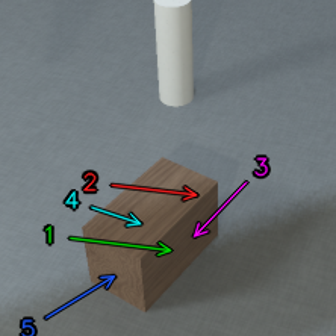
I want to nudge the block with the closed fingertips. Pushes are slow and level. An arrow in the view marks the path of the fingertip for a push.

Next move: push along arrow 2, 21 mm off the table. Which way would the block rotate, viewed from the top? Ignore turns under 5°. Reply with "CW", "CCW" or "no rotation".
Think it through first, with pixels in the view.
The push goes from [111, 185] to [196, 194].
In the view, it goes mostly right.
The center of mass is at [154, 231].
The push's line passes above the center of mass.
Pushing right, above the center of mass, turns it clockwise.
Answer: CW
